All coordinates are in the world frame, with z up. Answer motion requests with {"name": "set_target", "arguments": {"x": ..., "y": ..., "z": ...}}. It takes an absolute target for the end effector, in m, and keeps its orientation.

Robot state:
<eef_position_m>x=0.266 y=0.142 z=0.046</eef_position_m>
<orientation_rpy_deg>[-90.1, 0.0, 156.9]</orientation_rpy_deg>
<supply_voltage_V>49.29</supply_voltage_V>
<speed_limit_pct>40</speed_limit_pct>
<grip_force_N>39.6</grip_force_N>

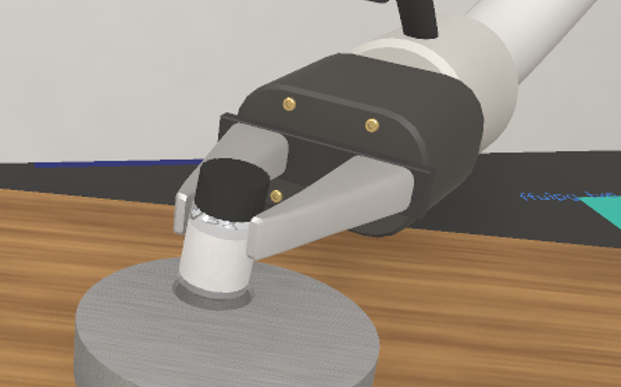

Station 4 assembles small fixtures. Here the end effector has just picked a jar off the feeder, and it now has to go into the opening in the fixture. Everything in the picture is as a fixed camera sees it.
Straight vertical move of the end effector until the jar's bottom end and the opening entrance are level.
{"name": "set_target", "arguments": {"x": 0.266, "y": 0.142, "z": 0.045}}
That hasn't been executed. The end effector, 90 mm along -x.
{"name": "set_target", "arguments": {"x": 0.176, "y": 0.142, "z": 0.046}}
